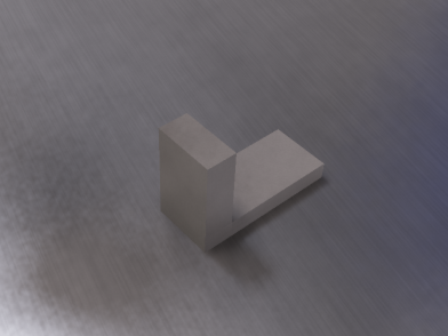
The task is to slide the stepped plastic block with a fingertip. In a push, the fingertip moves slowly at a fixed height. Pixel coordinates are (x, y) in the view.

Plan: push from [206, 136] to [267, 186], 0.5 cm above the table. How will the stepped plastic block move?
It slides, and turns clockwise by about 50° (seen from above).
